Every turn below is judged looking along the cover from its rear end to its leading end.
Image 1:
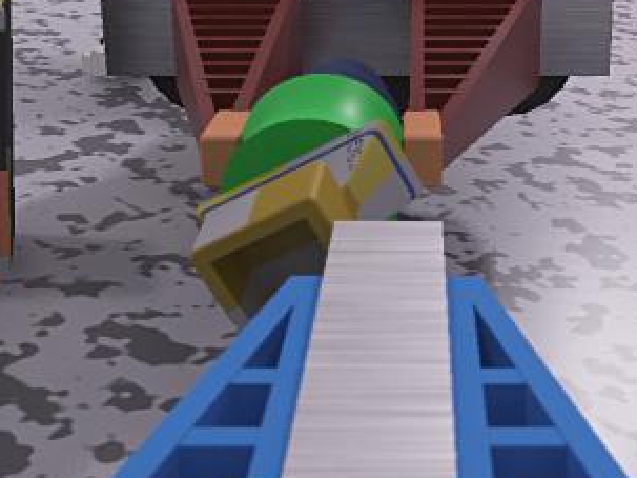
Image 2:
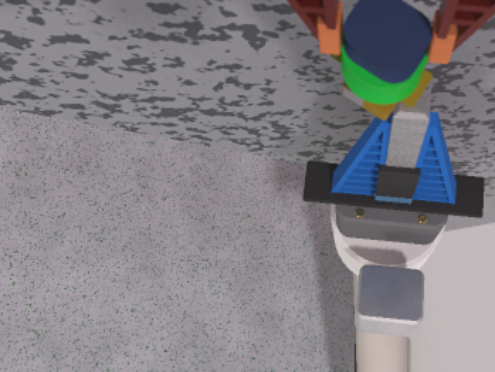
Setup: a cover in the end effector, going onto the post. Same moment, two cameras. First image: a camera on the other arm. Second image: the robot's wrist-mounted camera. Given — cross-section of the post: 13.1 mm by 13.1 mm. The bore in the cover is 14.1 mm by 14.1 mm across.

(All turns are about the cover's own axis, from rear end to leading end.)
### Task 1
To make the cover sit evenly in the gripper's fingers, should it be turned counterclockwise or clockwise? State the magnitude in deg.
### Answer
counterclockwise, 28°
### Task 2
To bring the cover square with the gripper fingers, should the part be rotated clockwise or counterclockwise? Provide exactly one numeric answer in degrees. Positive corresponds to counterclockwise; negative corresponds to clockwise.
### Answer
28
